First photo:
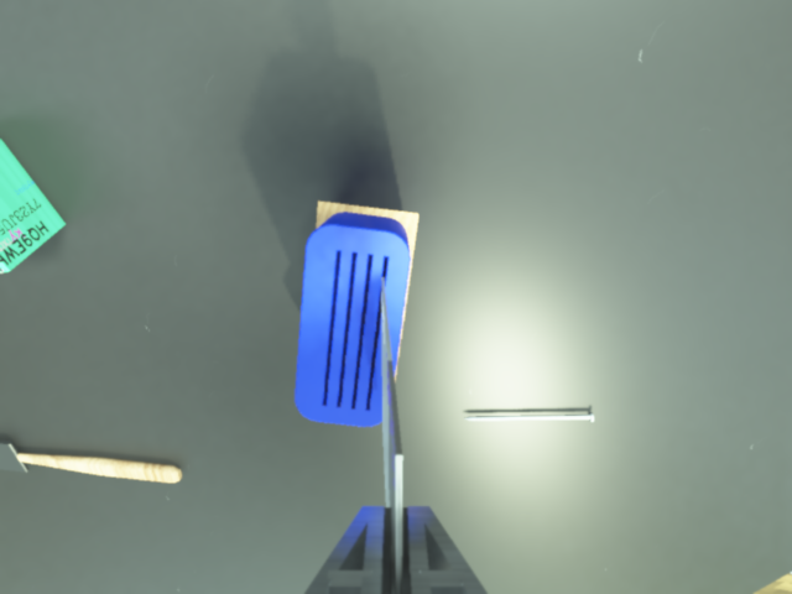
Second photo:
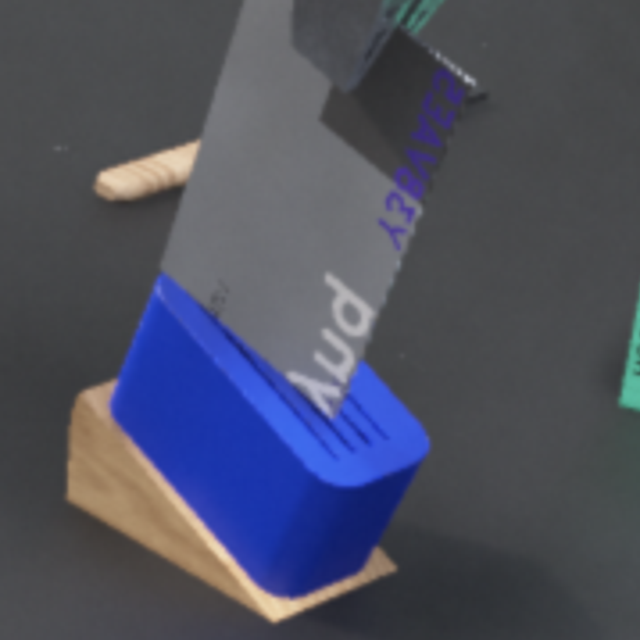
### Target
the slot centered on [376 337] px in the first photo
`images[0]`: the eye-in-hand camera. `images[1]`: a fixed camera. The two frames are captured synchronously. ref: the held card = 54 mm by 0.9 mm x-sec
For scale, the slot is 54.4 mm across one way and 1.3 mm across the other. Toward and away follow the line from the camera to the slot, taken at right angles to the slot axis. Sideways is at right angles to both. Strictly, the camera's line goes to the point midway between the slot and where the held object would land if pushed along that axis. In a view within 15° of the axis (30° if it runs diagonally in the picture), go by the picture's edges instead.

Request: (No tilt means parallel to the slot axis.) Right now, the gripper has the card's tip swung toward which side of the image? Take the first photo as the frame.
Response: Left
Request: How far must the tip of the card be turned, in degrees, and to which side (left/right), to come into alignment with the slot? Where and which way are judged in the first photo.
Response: 3 degrees, right
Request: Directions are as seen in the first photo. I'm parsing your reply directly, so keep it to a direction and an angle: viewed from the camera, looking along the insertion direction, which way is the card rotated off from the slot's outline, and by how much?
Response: counterclockwise 7°
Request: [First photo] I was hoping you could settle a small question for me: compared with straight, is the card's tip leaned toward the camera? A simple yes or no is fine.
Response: Yes
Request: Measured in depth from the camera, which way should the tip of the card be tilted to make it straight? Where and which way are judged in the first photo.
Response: Away from the camera
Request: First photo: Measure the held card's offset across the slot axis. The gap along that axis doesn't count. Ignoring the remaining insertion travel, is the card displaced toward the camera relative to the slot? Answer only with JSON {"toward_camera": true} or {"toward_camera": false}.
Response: {"toward_camera": false}
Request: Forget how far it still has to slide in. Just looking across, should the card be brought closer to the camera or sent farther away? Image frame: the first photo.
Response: closer
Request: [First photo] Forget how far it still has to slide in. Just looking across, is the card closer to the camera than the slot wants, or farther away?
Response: farther away
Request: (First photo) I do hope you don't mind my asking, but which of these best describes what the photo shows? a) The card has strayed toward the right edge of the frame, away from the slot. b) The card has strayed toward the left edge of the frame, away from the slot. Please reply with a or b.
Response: a
